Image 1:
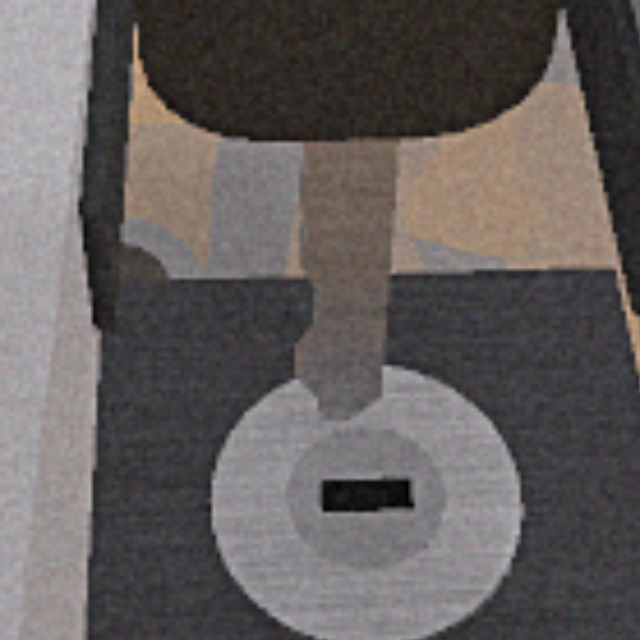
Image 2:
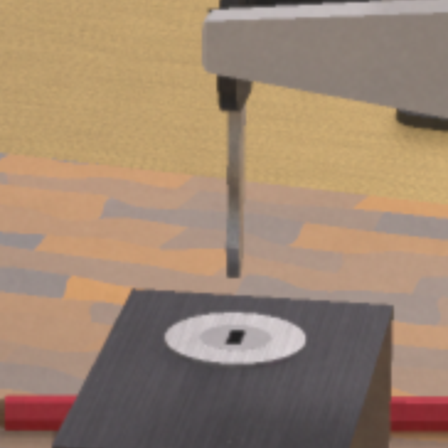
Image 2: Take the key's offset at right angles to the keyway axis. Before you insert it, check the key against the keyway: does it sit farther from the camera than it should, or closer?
Closer
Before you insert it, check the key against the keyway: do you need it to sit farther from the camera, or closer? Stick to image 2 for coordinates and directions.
Farther
